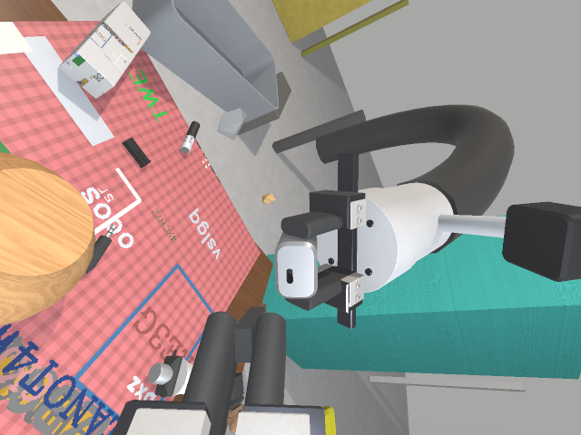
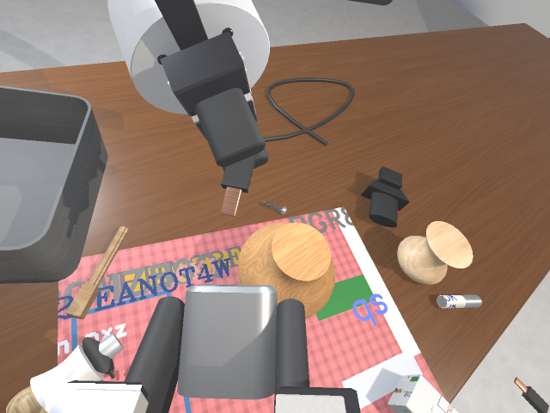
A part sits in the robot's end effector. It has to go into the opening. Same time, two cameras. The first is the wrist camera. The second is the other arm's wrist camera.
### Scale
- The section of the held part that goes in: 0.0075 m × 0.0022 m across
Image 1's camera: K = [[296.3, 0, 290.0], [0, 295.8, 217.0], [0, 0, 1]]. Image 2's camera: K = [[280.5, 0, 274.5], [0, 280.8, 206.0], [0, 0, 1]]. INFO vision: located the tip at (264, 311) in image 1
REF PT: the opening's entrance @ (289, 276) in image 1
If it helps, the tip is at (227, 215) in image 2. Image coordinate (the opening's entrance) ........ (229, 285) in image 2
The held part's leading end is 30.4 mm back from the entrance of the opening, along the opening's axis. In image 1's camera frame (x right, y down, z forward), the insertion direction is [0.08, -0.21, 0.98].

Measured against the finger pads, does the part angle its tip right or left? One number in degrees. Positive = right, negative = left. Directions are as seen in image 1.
5
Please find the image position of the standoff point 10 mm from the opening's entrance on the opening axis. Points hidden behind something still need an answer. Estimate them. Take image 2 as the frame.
(230, 259)
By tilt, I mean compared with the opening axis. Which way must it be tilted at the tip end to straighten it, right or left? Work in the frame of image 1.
left
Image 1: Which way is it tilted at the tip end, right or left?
right
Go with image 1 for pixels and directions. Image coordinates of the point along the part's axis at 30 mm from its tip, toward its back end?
(246, 339)
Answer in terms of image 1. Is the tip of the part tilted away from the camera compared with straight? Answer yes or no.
yes
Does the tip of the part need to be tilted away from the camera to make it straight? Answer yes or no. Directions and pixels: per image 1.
no
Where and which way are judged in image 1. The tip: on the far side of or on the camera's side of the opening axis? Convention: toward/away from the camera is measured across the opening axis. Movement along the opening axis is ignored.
far side
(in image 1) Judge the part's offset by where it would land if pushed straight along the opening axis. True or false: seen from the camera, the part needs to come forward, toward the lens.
True
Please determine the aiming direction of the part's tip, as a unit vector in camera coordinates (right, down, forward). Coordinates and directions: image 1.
[0.12, -0.03, 0.99]
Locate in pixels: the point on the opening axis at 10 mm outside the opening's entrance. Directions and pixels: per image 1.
(288, 284)
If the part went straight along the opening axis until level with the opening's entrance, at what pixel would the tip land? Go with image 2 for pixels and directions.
(223, 284)
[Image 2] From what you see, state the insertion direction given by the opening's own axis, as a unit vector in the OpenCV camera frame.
[-0.02, 0.97, -0.23]
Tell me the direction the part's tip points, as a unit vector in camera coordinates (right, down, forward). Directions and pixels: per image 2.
[-0.20, 0.95, -0.26]
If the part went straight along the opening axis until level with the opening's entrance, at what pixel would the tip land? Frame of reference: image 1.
(273, 282)
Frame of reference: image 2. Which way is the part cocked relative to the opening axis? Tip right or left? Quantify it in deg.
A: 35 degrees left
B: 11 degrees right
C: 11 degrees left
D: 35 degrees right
C
